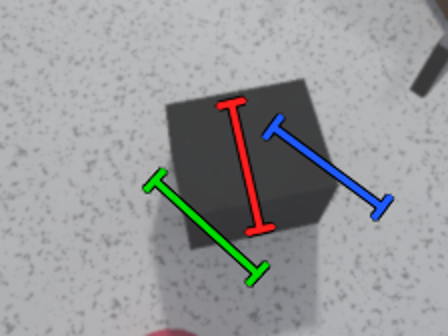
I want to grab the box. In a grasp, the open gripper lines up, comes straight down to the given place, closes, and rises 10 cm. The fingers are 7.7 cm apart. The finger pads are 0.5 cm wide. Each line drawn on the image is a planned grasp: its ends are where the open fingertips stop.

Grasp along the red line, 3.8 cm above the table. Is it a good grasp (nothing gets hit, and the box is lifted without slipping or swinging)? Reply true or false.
true
